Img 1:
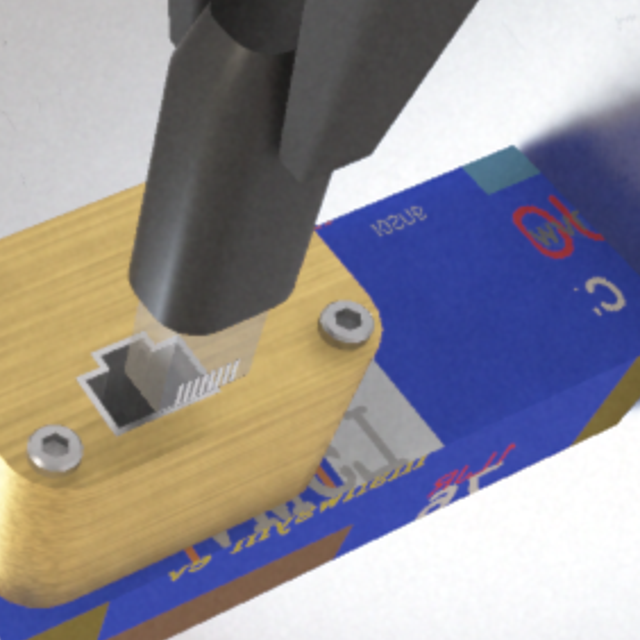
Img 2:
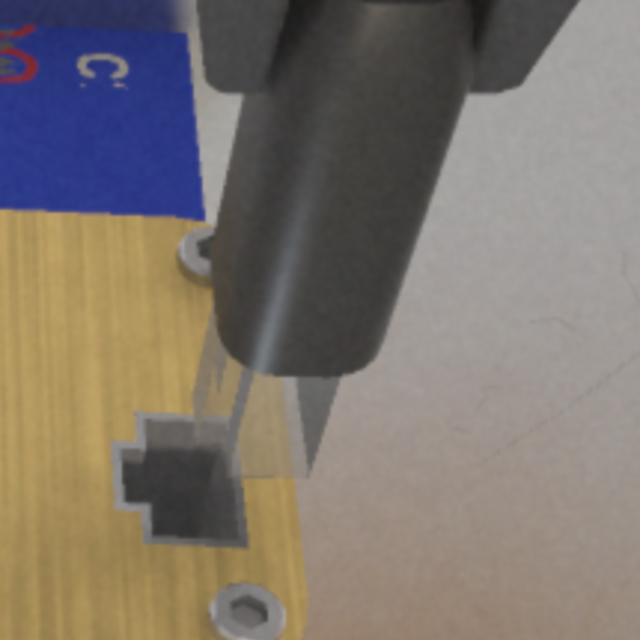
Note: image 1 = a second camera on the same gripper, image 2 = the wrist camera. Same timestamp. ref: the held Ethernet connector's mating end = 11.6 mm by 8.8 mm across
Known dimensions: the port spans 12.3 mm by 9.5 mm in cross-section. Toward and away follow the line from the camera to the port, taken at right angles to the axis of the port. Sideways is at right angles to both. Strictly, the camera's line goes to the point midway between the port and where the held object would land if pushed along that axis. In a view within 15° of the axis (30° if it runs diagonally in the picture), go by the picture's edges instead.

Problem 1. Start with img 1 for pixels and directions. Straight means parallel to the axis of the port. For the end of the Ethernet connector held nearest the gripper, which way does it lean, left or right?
left
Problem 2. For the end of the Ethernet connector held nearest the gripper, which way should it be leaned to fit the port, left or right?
right
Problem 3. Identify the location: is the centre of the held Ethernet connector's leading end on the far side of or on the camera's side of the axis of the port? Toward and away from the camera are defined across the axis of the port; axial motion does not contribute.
Camera's side
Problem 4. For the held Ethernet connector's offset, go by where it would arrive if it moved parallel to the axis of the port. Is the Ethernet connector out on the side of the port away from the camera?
No
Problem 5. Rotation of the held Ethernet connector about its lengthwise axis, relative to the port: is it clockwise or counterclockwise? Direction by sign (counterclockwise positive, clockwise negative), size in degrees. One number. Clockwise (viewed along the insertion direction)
1
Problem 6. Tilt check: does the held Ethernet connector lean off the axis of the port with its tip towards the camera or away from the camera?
Towards
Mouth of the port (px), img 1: (148, 384)
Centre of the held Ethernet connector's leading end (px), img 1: (185, 374)
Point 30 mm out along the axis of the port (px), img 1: (200, 205)
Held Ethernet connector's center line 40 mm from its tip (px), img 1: (262, 86)
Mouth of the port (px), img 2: (190, 478)
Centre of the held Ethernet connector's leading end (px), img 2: (260, 423)
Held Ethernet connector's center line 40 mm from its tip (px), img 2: (363, 44)
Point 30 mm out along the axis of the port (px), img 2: (268, 233)
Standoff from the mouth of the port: 7.3 mm
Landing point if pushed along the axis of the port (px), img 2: (241, 475)
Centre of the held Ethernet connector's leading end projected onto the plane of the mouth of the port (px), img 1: (173, 411)
